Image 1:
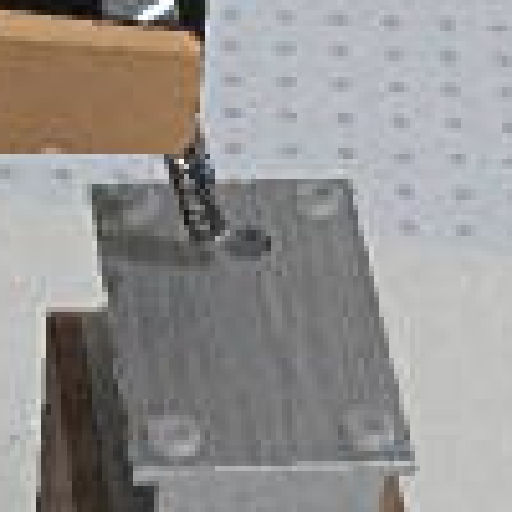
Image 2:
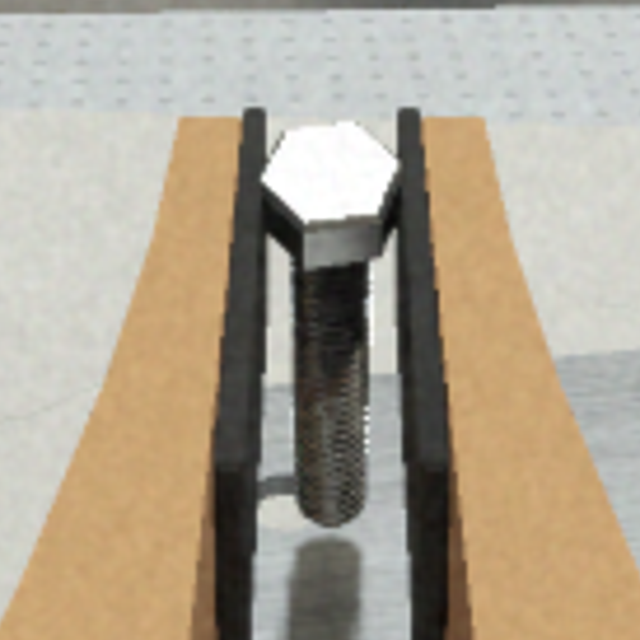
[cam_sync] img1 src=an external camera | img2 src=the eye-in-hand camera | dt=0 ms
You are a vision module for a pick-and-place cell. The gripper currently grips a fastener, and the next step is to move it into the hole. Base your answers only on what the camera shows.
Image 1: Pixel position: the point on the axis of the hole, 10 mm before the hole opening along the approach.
[251, 185]

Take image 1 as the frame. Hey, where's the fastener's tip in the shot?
[209, 230]

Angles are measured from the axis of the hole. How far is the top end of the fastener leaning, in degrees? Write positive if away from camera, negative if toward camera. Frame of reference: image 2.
-18.3°

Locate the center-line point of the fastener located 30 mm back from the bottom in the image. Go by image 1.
[152, 51]

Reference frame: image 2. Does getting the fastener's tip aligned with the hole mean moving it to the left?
yes

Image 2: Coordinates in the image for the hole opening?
[286, 500]

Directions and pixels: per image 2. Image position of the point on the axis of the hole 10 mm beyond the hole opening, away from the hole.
[287, 399]

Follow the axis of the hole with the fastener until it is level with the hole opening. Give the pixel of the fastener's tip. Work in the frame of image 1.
[207, 256]

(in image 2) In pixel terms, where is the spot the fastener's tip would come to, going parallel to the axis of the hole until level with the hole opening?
[329, 543]

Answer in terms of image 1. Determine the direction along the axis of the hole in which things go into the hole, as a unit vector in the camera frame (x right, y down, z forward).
[-0.07, 0.81, 0.57]

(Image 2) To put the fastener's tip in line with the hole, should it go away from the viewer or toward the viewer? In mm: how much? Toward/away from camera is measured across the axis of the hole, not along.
away, 5.0 mm

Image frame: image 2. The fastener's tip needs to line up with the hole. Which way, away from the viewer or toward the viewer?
away

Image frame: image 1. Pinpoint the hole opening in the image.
[246, 243]

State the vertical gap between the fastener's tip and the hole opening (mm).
4.5 mm

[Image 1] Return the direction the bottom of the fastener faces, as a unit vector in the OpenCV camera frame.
[0.24, 0.81, 0.54]

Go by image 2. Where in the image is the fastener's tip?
[330, 496]

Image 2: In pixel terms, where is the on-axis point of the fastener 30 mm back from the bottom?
[330, 253]
